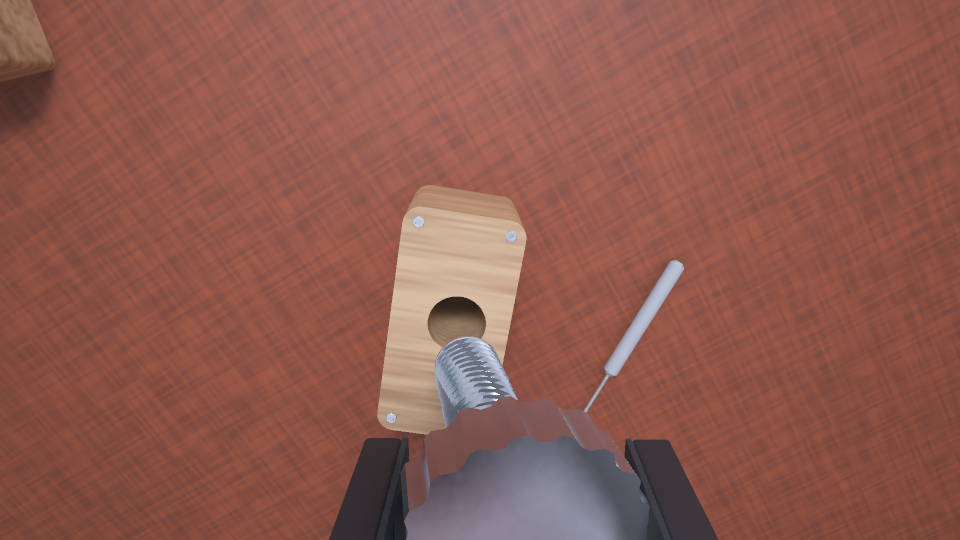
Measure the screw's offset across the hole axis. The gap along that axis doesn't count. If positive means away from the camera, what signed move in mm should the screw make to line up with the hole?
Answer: +2.2 mm

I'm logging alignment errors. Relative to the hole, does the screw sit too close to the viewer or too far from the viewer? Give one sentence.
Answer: It sits too close to the viewer.

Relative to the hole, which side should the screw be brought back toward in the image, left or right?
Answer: Left

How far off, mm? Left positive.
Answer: -3.5 mm

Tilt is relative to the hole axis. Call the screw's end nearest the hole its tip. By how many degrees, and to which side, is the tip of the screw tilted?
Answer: 8° to the left

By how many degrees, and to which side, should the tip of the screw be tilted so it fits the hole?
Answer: 8° to the right
